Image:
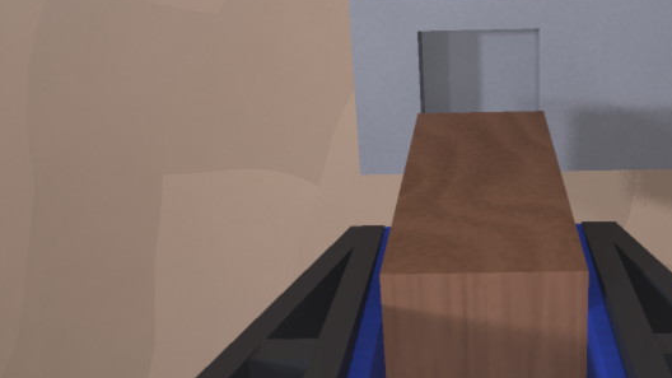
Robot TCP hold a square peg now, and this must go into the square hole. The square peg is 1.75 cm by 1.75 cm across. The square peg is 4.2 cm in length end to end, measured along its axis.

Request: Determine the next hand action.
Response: Shift the square peg 0.0061 m nearer to the camera. Then guide it straight in.
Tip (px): (481, 170)
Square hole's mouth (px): (479, 88)
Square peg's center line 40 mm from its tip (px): (485, 350)
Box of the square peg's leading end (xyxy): [417, 110, 543, 227]
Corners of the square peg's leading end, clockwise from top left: (417, 113), (543, 110), (543, 225), (422, 227)
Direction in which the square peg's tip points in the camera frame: [0.01, -0.26, 0.97]
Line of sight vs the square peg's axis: 23°
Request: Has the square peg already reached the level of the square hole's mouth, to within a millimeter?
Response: No
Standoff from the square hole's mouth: 0.0199 m
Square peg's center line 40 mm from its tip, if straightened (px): (485, 350)
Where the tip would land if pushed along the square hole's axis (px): (480, 123)
